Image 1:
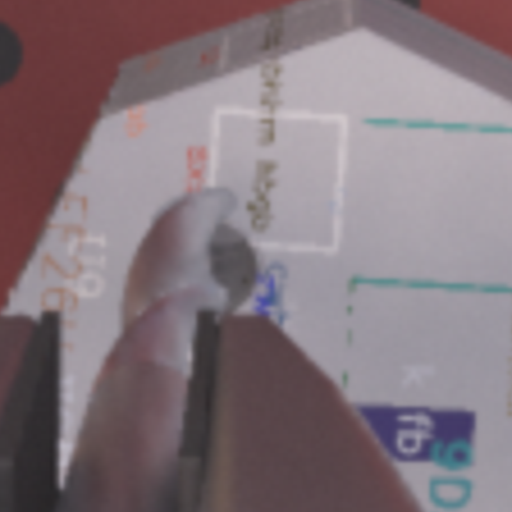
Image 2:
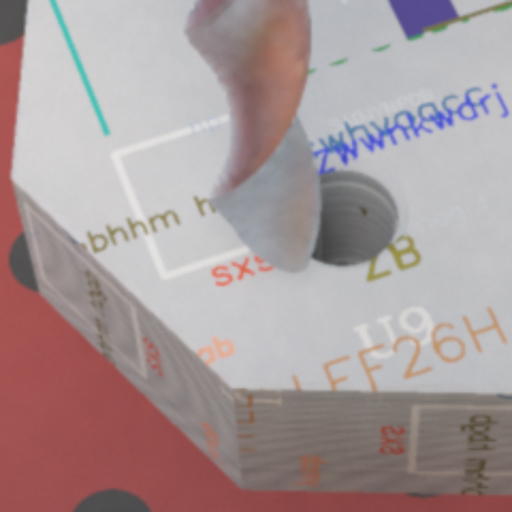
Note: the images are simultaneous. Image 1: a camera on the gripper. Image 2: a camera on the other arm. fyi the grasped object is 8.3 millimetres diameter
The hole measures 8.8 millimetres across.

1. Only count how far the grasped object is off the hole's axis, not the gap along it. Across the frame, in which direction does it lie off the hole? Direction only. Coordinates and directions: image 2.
left
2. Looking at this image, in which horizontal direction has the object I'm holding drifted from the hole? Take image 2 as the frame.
To the left.
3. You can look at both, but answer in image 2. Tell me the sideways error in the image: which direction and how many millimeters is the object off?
Left, 5.7 mm
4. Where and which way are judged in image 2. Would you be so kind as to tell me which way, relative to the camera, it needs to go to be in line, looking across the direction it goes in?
Away from the camera
